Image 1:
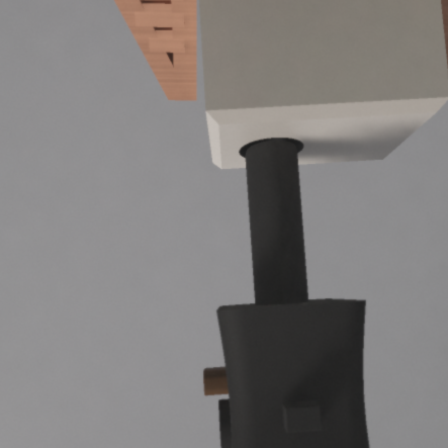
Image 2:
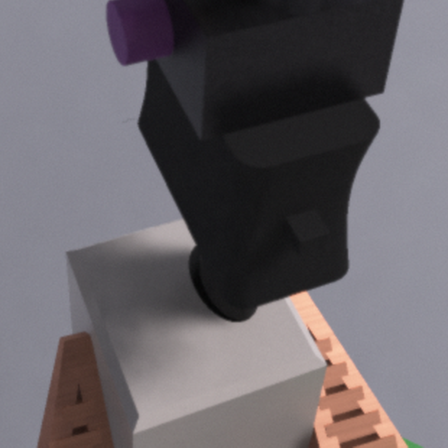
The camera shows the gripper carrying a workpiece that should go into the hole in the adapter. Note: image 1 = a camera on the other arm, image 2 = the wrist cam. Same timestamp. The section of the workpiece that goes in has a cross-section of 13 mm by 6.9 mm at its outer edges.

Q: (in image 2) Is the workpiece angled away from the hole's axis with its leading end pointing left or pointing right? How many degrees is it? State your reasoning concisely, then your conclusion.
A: Leading end at (227, 284)
30 mm back along its center line: (241, 132)
If it were straight, that would be at (241, 132)
The difference has a component of 0.0 px right
At about 8.34 px/mm, that's 0.0 / 8.34 = 0.0 mm
Its tail end leans asin(0.0 / 30) = 0° that way
Final answer: 0°

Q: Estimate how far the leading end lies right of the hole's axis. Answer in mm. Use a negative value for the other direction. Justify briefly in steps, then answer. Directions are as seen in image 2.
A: Leading end at (227, 284), hole at (223, 279)
Gap along the axis ≈ 0.3 mm
Pushed straight in, it lands at (227, 285)
Its miss has a component of 4.7 px right
Scale that way ≈ 7.12 px/mm
Offset = 4.7 / 7.12 = 0.7 mm
Final answer: 0.7

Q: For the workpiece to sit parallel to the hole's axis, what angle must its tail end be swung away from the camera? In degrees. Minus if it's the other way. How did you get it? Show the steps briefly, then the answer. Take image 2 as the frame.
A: Leading end at (227, 284)
30 mm back along its center line: (241, 132)
If it were straight, that would be at (241, 132)
The difference has a component of 0.0 px towards the camera
At about 5.91 px/mm, that's 0.0 / 5.91 = 0.0 mm
Its tail end leans asin(0.0 / 30) = 0° that way
Final answer: 0

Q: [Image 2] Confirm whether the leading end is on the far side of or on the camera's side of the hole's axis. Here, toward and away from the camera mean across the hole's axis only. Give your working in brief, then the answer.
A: Image 2: leading end at (227, 284), hole at (223, 279)
Image 1: leading end at (270, 150), hole at (271, 149)
Let g be the gap along the axis, d the offset away from image 2's camera, and s the offset to the right in image 2
s ≈ 0.7 mm
In image 2 it looks -0.6 mm out along the axis: 0.6 g + 0.8 d = -0.6
In image 1 it looks 0.1 mm out along the axis: 0.98 g + 0.17 d - 0.11 s = 0.1
Solving: g = 0.4 mm, d = -1.0 mm
Final answer: camera's side
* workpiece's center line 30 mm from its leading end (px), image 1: (287, 382)
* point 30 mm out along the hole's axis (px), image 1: (287, 378)
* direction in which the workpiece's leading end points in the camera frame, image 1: [-0.07, -0.99, 0.11]
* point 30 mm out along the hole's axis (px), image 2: (236, 128)
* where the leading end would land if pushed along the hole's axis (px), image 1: (270, 148)

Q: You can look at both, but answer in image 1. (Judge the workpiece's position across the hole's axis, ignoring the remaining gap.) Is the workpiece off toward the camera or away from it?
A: toward

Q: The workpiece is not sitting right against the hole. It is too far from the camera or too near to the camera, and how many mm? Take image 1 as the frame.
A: Too near to the camera, by 1.2 mm.
